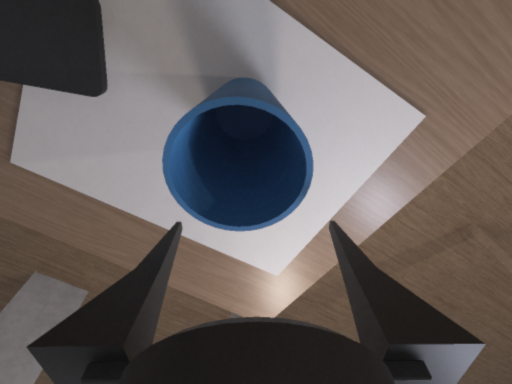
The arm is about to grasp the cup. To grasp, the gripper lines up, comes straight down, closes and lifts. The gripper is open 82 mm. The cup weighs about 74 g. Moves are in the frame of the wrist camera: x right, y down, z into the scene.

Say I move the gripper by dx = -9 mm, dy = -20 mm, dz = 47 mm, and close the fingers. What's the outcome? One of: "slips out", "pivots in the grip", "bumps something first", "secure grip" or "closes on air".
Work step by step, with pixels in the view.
Open fingertips: (186, 189) and (300, 188)
Their height above the table: 60 mm
Way in: clear.
The fingers overlap it by 47 mm from their tips.
They meet a corner or a slope.
That's too steep for friction to hold.
Answer: slips out

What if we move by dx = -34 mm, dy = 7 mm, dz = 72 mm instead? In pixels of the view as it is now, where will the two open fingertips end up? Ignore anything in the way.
(163, 223) and (265, 222)

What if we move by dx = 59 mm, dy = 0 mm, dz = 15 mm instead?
(284, 221) and (419, 221)

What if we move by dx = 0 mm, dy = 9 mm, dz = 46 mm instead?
(198, 229) and (312, 228)

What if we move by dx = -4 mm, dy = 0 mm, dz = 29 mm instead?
(187, 219) and (312, 219)

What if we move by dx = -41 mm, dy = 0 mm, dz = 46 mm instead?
(141, 217) and (255, 216)

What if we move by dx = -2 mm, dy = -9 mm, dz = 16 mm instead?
(185, 207) and (319, 206)

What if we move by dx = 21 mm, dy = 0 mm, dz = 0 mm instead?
(219, 224) and (366, 223)

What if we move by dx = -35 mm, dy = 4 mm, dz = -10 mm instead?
(109, 234) and (266, 233)
